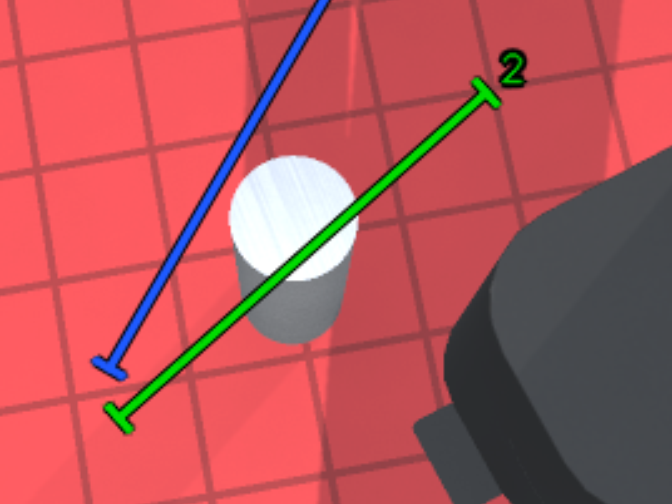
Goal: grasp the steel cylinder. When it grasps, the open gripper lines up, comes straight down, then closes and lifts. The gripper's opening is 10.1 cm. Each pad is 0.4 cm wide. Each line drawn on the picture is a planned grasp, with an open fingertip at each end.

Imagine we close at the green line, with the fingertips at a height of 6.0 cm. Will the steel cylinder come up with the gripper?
Yes
